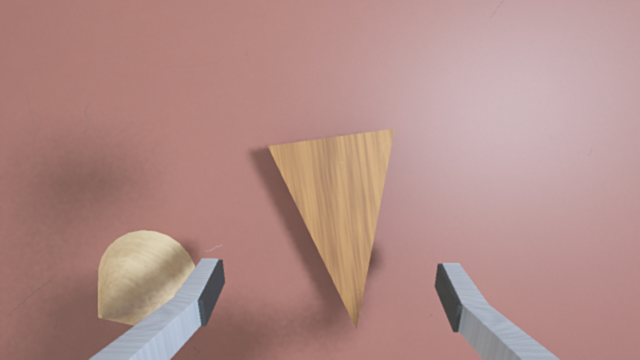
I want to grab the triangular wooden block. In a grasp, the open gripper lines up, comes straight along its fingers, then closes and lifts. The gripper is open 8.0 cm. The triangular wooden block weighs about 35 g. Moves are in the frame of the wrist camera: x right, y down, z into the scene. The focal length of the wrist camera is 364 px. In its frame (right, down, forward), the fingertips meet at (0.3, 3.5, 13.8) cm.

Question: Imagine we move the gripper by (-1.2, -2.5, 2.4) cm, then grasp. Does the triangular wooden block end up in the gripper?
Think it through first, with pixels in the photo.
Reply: Open fingertips: (212, 202) and (391, 204)
Their height above the table: 1.8 cm
Way in: clear.
The fingers overlap it by 1.0 cm from their tips.
Width at the pads: 3.8 cm
Once gripped, the pads press on it about 15° from head-on.
Weight: about 35 g
Center of mass: (339, 198)
The pads can hold that.
Answer: Yes.

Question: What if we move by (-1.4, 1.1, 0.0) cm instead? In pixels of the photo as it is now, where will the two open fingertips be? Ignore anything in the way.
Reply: (188, 298) and (398, 303)

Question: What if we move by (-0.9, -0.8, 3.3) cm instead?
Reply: (223, 235) and (393, 238)
